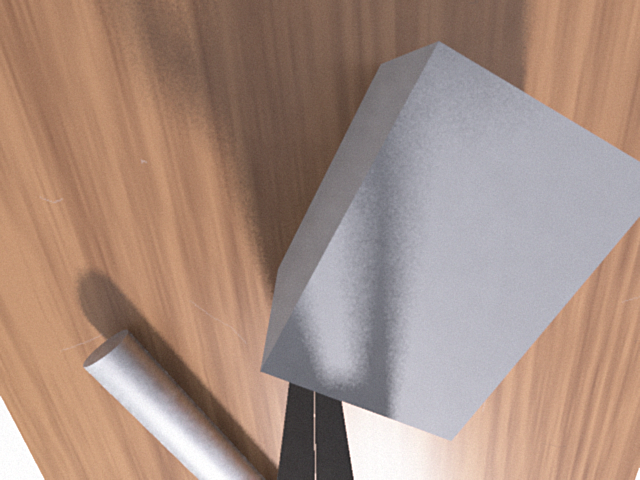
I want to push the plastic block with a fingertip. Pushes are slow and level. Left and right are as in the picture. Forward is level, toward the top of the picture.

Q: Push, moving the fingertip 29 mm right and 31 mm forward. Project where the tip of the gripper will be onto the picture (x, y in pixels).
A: (394, 311)

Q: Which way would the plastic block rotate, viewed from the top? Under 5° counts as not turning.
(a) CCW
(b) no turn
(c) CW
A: a

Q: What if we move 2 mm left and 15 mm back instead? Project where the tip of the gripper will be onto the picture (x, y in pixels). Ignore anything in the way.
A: (309, 411)
